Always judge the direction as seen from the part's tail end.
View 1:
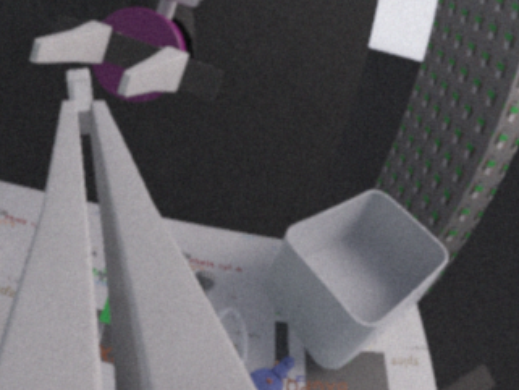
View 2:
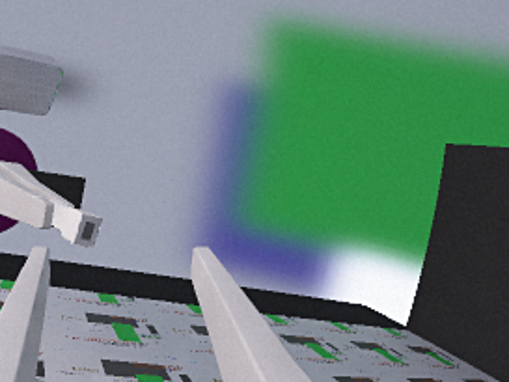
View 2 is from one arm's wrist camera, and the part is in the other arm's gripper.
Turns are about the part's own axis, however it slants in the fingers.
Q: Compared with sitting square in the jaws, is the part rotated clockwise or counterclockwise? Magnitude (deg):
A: Counterclockwise, 7°
